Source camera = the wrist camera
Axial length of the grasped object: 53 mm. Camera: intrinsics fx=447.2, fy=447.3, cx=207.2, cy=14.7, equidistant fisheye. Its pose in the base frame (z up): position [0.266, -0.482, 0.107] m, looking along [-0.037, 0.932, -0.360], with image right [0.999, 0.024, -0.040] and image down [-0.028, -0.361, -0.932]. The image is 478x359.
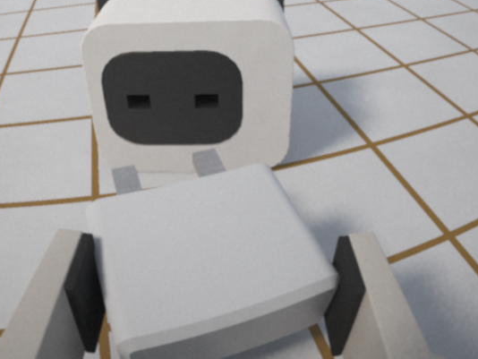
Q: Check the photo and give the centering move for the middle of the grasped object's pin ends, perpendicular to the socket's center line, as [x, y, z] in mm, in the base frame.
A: [-0.3, 0.0, 1.0]
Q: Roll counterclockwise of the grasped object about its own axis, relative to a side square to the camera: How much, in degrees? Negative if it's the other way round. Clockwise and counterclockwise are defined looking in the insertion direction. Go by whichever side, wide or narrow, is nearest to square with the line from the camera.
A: -11
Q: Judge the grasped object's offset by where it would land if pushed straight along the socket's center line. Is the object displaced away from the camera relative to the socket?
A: Yes
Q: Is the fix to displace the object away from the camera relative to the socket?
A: No
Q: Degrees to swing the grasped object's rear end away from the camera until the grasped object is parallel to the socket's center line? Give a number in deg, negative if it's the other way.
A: -2
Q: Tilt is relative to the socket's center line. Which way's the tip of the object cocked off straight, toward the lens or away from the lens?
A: Toward
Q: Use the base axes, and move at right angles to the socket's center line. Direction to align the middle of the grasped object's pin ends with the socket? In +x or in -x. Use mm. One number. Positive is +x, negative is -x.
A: -0.3
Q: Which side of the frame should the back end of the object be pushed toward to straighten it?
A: Left
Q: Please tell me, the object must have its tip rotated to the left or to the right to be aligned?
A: To the right.
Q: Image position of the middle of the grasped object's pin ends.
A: (163, 162)
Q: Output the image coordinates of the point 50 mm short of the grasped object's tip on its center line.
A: (231, 328)
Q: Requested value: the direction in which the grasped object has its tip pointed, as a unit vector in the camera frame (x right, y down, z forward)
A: [-0.33, -0.44, 0.84]
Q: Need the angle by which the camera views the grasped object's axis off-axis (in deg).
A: 47°
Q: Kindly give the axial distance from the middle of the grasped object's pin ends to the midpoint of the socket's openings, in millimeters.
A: 29.5 mm
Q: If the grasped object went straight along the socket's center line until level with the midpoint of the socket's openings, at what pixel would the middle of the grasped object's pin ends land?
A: (173, 104)
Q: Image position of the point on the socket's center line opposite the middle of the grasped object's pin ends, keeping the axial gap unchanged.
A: (162, 160)
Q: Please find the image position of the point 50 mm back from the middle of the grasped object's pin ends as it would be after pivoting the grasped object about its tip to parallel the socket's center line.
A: (137, 327)
